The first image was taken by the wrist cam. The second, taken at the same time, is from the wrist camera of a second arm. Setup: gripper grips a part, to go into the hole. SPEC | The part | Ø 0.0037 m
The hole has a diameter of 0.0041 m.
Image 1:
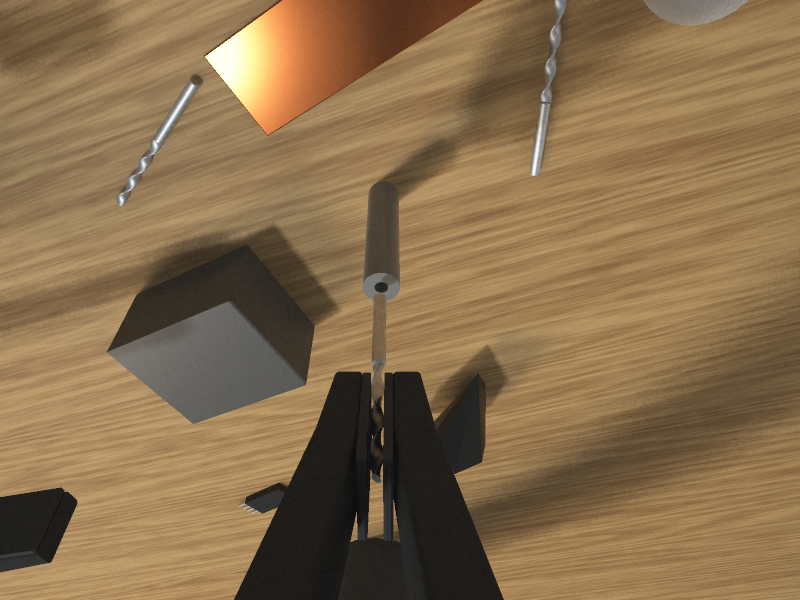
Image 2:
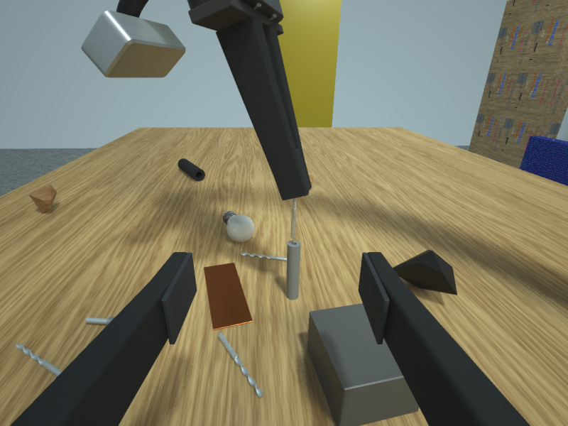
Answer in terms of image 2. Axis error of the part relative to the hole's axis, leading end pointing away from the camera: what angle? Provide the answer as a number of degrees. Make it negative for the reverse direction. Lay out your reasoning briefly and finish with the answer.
If it were straight, the part would be seen about 61° from end-on
It's seen about 62° from end-on
Its back end leans 62 - 61 = 1° away from the camera, so its leading end points toward the camera
So: -1
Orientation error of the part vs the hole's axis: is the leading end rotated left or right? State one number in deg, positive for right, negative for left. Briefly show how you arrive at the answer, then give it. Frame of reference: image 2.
Leading end at (293, 237)
30 mm back along its center line: (294, 202)
If it were straight, that would be at (294, 202)
The difference has a component of 0.1 px right
At about 1.32 px/mm, that's 0.1 / 1.32 = 0.1 mm
Its back end leans asin(0.1 / 30) = 0° that way
So: 0
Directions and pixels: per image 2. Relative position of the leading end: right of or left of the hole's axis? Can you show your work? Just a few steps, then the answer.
Leading end at (293, 237), hole at (294, 243)
Gap along the axis ≈ 5.5 mm
Pushed straight in, it lands at (292, 243)
Its miss has a component of 1.2 px left
Scale that way ≈ 1.24 px/mm
Offset = 1.2 / 1.24 = 1.0 mm
So: left
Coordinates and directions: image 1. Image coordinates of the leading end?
(379, 297)
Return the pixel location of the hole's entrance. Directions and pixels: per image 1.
(381, 287)
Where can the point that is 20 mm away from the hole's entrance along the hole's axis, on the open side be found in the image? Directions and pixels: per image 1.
(380, 335)
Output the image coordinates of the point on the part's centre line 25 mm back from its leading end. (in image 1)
(378, 362)
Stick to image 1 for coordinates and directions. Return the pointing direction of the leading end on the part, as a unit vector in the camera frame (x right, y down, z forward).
[0.00, -0.66, 0.75]
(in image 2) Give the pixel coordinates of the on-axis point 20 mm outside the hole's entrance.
(294, 221)
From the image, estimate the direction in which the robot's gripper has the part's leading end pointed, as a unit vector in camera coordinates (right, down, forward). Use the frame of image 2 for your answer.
[-0.02, 0.91, 0.40]
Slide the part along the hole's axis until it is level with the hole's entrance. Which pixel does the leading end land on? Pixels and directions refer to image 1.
(380, 285)
